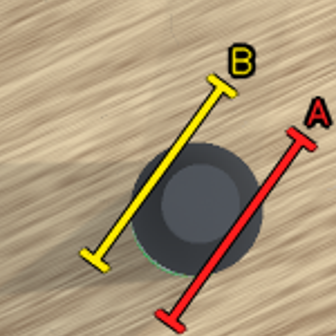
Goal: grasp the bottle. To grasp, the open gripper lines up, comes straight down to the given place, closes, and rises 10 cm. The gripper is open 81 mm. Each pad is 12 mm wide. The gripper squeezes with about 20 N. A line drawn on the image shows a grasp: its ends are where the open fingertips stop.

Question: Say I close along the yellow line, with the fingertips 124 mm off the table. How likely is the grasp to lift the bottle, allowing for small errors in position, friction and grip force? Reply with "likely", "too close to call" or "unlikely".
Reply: unlikely
